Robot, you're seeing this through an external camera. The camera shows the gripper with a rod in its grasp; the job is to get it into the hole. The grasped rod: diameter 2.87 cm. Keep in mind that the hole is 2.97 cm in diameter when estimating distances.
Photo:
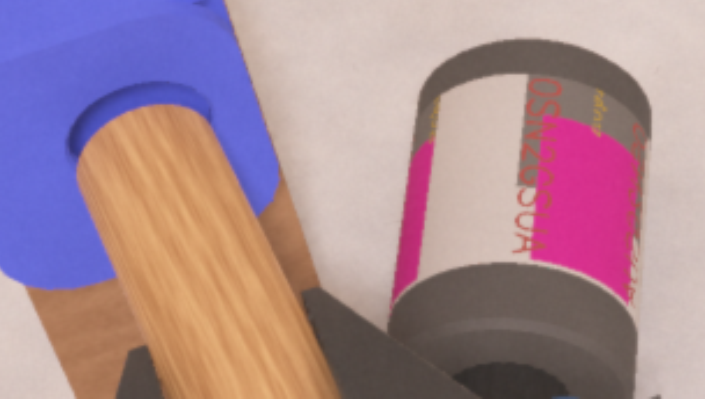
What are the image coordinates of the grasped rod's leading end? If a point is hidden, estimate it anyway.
(144, 154)
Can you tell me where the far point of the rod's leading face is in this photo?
(157, 196)
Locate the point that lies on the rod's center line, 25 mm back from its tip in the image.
(180, 232)
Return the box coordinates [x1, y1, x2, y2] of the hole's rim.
[69, 84, 212, 183]
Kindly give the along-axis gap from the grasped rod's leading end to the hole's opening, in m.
0.0117
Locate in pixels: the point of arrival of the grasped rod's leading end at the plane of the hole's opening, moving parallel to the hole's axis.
(132, 113)
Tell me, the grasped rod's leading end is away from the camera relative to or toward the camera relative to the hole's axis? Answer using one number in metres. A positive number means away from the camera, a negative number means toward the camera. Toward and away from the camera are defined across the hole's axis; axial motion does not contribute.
-0.0072
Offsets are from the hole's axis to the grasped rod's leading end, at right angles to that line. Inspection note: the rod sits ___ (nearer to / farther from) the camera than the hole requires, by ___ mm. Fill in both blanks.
Nearer to, 7.2 mm
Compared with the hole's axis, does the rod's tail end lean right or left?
right
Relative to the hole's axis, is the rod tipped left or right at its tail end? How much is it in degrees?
5° right
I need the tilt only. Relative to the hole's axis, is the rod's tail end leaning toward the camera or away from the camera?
toward
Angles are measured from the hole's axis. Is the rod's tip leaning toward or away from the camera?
It's leaning away from the camera.
